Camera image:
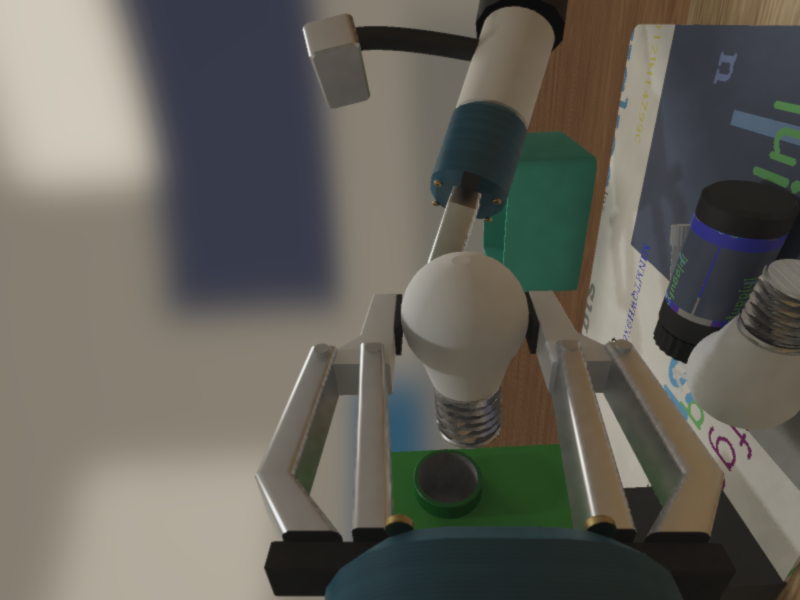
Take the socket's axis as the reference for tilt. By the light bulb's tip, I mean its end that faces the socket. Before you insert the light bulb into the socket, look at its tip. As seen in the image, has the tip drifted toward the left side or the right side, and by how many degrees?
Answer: The right side, 3.4 degrees

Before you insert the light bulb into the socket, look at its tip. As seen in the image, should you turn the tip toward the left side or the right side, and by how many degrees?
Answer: The left side, 3.4 degrees

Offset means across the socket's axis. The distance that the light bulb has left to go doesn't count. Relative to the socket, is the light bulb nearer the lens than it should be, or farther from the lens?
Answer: Nearer

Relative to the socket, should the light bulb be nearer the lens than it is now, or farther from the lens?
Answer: Farther

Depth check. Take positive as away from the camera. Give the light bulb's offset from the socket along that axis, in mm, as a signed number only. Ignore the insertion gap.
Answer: -4

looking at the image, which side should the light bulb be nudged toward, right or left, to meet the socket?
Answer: left

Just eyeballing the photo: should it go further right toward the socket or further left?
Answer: It should go further left.
